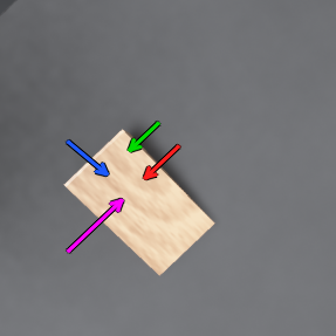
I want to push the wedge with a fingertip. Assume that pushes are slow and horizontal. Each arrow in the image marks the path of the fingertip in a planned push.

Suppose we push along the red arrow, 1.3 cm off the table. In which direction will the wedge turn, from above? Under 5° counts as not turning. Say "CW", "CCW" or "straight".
straight
